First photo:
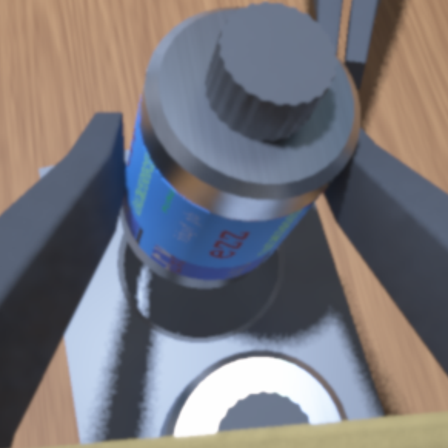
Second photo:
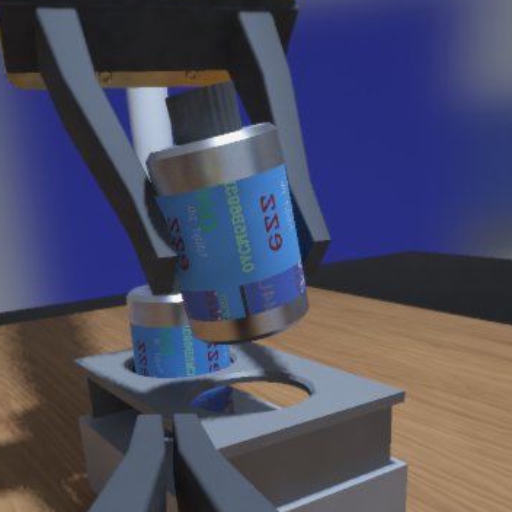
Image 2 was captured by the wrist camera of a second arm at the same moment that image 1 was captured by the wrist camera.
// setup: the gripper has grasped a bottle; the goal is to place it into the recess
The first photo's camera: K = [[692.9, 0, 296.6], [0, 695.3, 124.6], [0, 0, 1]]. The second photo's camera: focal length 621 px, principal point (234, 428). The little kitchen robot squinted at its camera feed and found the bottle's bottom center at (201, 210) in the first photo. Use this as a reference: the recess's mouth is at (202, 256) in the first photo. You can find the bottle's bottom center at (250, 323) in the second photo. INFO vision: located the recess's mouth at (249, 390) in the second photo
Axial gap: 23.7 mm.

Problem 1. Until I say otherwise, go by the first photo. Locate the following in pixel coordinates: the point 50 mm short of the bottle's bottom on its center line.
(252, 106)

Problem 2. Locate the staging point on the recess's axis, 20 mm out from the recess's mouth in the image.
(202, 232)

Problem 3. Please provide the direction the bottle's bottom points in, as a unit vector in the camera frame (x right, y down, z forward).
[-0.29, 0.47, 0.83]

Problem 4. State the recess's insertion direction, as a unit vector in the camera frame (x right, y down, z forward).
[-0.12, 0.45, 0.88]

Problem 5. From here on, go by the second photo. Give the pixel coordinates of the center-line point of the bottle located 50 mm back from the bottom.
(213, 157)

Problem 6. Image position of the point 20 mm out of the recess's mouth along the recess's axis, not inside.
(246, 332)

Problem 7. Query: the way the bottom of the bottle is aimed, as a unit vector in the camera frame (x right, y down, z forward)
[0.22, 0.87, 0.44]

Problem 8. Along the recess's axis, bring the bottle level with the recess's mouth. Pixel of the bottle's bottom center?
(254, 393)

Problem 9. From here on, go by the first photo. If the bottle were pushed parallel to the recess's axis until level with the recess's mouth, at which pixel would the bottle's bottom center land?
(201, 241)

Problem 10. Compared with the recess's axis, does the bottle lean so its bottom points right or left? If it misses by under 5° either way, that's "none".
left

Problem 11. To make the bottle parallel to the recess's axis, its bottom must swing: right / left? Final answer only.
right

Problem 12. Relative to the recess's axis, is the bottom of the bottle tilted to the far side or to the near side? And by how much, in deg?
near side, 1°

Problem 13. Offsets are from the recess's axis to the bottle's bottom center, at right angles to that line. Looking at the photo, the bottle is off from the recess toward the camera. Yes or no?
No

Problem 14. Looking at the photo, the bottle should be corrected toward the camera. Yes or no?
Yes
